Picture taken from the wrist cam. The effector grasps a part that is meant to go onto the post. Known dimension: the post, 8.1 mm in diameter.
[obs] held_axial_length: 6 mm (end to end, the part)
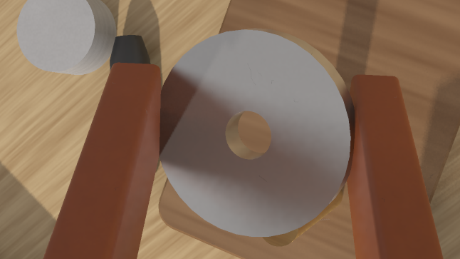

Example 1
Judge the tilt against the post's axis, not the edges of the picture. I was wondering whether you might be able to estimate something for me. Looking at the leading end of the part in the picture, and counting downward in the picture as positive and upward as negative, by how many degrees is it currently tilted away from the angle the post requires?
-10°
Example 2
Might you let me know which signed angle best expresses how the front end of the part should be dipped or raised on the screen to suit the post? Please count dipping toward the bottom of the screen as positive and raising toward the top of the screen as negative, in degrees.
+10°
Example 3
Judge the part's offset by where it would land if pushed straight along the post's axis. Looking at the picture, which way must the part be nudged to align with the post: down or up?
Down
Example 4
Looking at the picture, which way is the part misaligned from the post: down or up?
Up
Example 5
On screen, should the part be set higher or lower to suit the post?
lower
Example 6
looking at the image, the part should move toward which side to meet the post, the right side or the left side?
the right side
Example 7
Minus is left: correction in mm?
1.5 mm
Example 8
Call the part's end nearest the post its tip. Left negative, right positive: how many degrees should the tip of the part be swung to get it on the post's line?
-6°
